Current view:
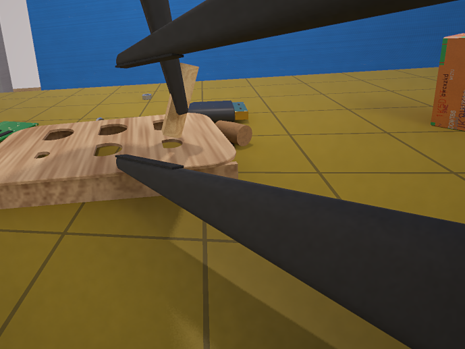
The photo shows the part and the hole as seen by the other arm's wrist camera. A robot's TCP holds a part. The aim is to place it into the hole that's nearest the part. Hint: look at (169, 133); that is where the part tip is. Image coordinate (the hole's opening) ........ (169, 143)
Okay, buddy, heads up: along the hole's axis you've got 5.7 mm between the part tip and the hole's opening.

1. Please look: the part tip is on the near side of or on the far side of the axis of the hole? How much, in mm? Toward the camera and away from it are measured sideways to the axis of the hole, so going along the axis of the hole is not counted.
0 mm
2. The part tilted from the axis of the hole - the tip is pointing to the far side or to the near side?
Near side
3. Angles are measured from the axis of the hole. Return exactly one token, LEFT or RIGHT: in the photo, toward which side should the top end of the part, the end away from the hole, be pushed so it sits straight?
LEFT
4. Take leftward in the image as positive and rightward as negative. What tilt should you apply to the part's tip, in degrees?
-17°
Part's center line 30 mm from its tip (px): (181, 82)
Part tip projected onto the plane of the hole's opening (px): (169, 143)
